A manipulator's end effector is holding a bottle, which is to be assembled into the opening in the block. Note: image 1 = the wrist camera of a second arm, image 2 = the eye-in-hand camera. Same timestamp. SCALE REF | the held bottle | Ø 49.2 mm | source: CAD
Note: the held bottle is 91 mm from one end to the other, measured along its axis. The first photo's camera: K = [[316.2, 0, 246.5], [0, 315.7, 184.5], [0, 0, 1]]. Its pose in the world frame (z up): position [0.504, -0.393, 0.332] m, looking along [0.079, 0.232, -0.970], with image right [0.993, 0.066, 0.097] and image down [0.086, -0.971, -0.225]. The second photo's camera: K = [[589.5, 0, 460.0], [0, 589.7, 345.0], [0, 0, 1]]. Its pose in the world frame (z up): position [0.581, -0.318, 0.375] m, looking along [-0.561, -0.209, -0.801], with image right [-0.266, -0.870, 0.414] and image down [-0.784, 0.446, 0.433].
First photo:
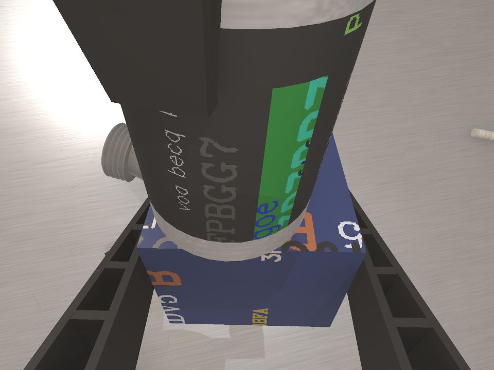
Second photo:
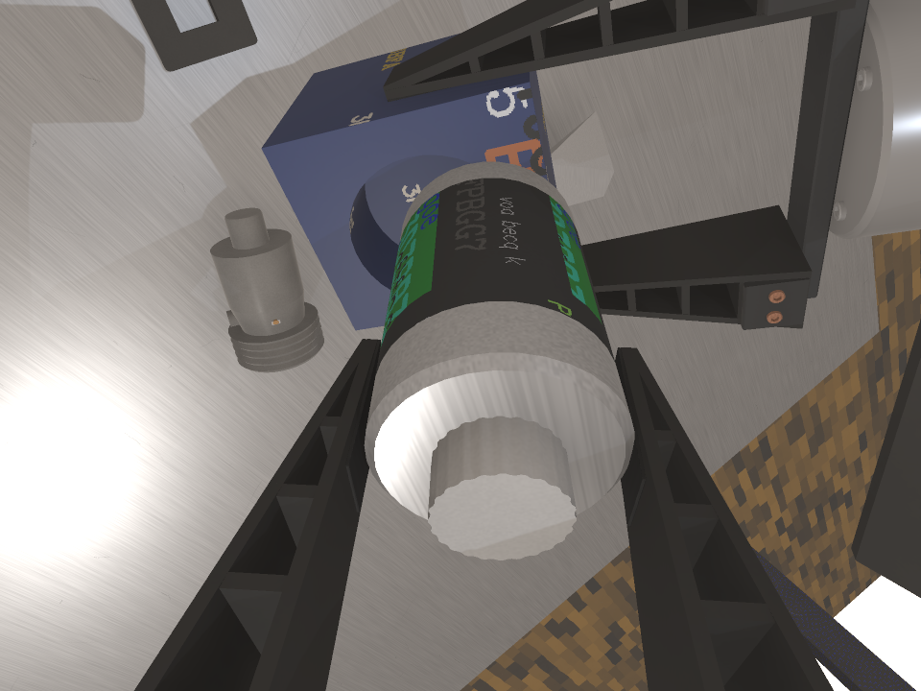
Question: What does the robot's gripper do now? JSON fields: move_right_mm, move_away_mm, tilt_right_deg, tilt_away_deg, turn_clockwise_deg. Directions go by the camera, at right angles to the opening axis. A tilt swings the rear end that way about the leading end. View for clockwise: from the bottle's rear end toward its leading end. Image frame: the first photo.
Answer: {"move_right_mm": 4.5, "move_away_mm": 14.4, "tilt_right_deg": -3, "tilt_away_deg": 4, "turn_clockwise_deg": 0}
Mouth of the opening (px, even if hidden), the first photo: (242, 169)
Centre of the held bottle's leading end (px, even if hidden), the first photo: (230, 194)
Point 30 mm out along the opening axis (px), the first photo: (241, 94)
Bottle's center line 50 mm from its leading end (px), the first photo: (232, 43)
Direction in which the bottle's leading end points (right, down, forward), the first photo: [-0.05, 0.65, 0.76]
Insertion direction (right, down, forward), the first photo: [0.00, 0.70, 0.71]
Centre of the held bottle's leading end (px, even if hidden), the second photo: (488, 242)
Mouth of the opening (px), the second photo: (436, 237)
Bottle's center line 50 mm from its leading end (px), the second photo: (493, 357)
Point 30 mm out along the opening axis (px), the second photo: (424, 303)
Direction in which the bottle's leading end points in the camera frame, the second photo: [0.01, -0.64, 0.77]
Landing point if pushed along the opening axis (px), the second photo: (488, 238)
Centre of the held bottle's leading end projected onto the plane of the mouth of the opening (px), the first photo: (230, 199)
